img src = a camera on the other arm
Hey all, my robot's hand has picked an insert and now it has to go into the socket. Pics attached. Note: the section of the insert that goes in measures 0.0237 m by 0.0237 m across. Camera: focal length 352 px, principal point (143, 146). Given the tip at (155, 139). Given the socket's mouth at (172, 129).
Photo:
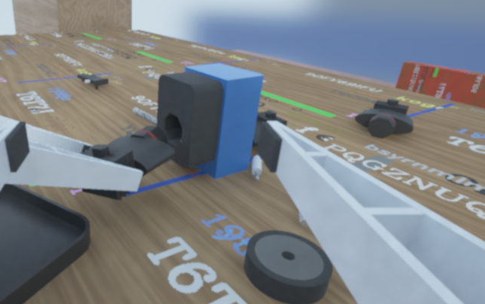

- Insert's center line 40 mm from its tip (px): (125, 159)
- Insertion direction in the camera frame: [0.86, -0.19, 0.47]
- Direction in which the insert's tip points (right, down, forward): [0.56, -0.36, 0.75]
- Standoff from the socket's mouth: 22 mm
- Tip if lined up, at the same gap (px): (150, 134)
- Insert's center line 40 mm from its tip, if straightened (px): (109, 149)
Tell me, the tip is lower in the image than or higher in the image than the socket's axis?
Lower
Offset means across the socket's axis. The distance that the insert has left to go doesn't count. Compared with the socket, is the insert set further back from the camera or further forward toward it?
Further forward
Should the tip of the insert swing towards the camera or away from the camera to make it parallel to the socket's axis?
Towards
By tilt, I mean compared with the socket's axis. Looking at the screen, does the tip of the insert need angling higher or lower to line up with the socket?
Lower
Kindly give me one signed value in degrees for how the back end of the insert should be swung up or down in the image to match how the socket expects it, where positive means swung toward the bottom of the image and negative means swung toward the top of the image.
-13°
